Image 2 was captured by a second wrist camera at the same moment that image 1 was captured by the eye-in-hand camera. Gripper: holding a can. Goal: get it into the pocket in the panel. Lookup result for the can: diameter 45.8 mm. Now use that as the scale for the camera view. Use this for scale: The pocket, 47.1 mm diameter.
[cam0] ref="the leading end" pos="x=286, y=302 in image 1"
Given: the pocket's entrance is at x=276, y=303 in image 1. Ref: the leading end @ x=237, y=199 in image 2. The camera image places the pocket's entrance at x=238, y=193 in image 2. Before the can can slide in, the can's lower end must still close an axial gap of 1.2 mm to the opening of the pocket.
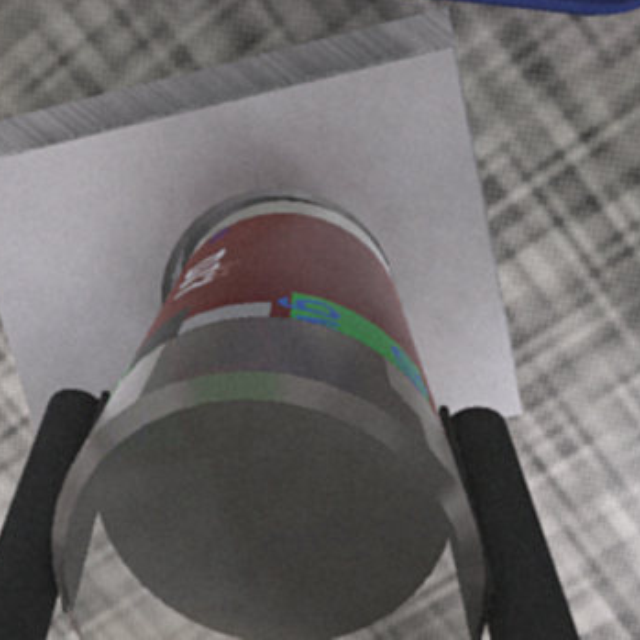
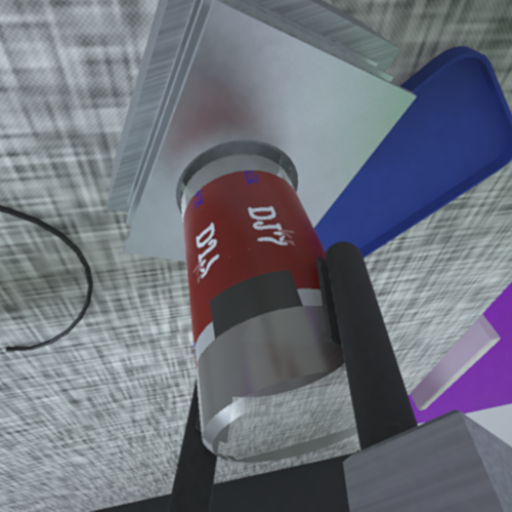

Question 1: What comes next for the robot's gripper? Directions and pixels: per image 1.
Tilt the can's back end 2.6° to the right, pivoting on its leading end. Shift the can 2.2 mm to the left and 0.6 mm away from the viewer. Then guide it straight in.
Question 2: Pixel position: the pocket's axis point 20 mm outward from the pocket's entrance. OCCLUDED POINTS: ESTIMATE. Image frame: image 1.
x=276, y=336
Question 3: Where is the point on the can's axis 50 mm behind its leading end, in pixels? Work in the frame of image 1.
x=275, y=415
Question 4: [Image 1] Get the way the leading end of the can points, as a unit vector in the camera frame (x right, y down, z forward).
[0.14, -0.21, 0.97]
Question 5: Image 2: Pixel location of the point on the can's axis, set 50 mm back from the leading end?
x=265, y=299
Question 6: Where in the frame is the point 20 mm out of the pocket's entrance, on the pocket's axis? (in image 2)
x=247, y=227
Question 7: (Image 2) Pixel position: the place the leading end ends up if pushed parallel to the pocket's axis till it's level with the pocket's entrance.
x=236, y=197
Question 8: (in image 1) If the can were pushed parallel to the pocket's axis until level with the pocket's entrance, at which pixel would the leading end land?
x=286, y=300
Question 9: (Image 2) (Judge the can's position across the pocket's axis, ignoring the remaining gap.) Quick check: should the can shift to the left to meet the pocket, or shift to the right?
It should shift to the right.
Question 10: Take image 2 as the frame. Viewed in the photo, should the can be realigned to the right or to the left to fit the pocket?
Right
